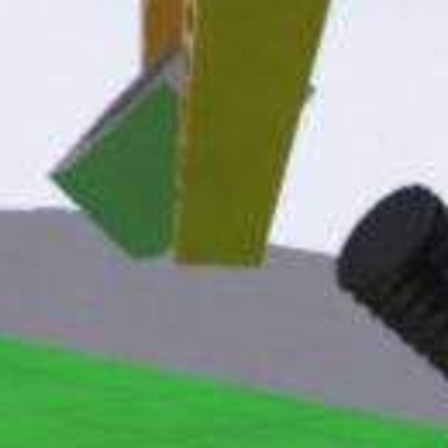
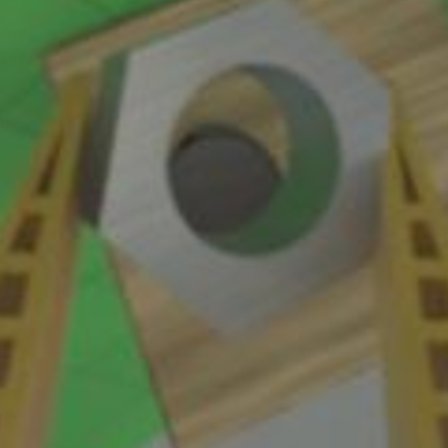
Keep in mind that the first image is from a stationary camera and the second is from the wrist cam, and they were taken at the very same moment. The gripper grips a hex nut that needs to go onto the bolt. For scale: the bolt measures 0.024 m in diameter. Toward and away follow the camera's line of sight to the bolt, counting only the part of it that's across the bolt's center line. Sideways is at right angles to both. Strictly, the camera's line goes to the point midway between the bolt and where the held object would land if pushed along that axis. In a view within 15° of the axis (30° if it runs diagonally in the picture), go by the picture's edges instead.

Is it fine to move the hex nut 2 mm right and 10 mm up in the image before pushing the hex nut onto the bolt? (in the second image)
Not yet. That move goes the wrong way. Tilt the hex nut's tail end 16° left, pivoting on its leading end. Shift the hex nut 2 mm right and 10 mm down in the image. Then slide it straight on.

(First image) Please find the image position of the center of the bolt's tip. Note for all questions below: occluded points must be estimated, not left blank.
(381, 234)

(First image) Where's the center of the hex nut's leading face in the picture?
(225, 176)

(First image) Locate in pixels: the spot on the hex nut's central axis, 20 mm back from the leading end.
(138, 91)

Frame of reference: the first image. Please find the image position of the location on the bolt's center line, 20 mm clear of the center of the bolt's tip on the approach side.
(299, 163)

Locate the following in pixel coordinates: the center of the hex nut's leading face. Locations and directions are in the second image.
(213, 149)

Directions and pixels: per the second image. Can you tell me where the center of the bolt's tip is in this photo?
(221, 198)

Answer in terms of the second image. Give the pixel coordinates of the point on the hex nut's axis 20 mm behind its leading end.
(255, 157)

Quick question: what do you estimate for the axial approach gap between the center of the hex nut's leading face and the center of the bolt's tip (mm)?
29 mm

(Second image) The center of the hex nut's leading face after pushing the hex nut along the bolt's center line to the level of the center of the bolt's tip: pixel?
(211, 142)

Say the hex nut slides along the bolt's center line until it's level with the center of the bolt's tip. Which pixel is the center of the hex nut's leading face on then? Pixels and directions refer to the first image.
(343, 277)

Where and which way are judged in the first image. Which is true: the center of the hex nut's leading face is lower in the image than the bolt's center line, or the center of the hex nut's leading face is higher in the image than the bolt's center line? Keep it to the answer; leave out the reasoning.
lower

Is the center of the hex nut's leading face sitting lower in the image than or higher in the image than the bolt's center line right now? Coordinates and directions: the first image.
lower
